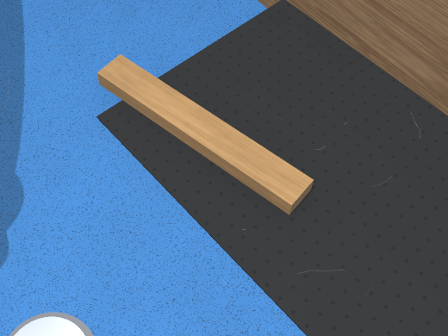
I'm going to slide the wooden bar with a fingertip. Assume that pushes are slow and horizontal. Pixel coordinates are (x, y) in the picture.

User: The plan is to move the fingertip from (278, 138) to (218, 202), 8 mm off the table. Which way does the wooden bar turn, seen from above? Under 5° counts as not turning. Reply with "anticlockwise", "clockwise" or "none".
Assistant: clockwise
